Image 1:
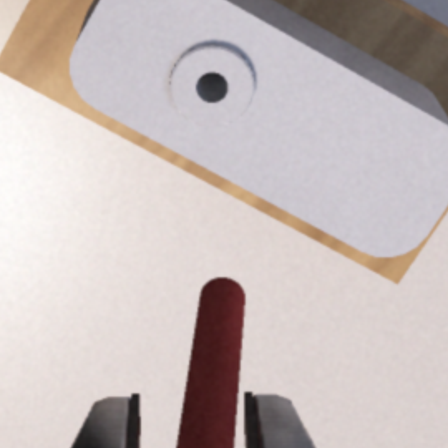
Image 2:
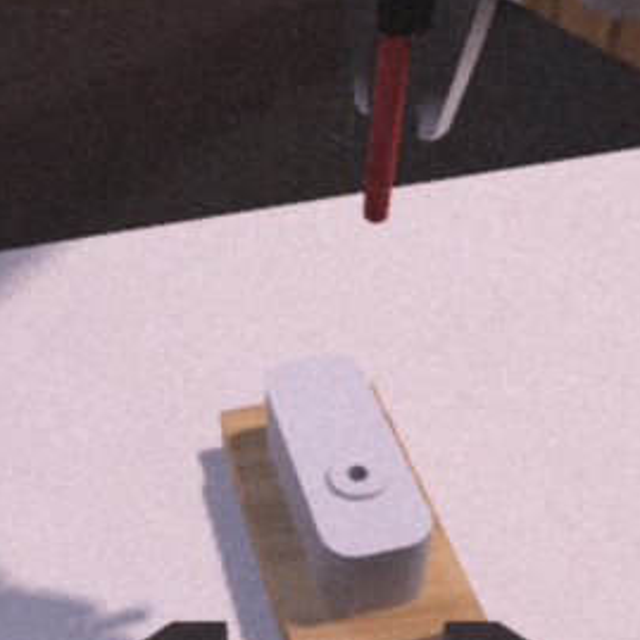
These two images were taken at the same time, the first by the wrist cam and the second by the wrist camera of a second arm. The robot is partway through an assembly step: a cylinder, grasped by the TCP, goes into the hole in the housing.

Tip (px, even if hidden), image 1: (222, 294)
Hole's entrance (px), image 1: (212, 87)
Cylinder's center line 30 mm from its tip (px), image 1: (207, 430)
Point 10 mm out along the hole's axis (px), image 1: (212, 104)
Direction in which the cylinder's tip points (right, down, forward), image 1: [0.06, -0.30, 0.95]
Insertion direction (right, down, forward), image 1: [-0.02, -0.30, 0.95]
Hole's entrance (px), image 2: (357, 473)
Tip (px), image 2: (375, 218)
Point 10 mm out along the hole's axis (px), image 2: (358, 447)
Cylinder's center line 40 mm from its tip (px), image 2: (395, 43)
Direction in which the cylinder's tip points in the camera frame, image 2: [-0.07, 0.67, 0.74]
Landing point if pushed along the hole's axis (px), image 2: (362, 468)
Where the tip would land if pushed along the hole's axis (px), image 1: (213, 99)

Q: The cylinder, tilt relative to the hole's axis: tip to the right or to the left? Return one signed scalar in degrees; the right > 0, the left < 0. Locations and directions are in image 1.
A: 4

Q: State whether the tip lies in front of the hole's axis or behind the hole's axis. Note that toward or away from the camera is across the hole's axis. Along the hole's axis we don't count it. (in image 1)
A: Behind

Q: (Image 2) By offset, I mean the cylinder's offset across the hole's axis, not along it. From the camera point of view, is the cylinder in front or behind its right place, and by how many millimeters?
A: Behind, 1.9 mm
